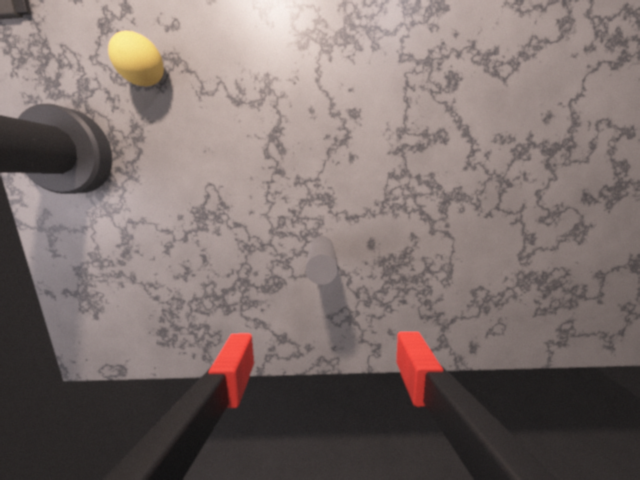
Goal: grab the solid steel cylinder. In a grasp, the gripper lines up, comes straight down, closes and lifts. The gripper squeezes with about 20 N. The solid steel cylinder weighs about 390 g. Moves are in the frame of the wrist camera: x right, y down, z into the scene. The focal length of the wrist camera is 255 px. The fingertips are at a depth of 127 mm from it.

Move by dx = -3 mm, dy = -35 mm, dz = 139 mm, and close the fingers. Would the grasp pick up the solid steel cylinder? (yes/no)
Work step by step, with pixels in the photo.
Open fingertips: [285, 258] and [353, 257]
Their height above the table: 40 mm
Way in: clear.
The fingers overlap it by 41 mm from their tips.
Width at the pads: 27 mm
Once gripped, the pads press on it head-on.
Weight: about 390 g
Center of mass: [321, 256], 1 mm horizontally from the middle of where it's gripped
The pads can hold that.
Answer: yes

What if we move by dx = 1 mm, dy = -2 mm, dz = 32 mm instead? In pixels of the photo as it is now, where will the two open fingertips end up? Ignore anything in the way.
[268, 324] and [382, 323]

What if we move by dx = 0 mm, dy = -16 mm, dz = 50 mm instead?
[272, 295] and [374, 294]

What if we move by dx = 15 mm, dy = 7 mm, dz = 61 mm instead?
[295, 323] and [392, 321]

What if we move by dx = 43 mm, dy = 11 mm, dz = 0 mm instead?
[339, 370] and [482, 369]
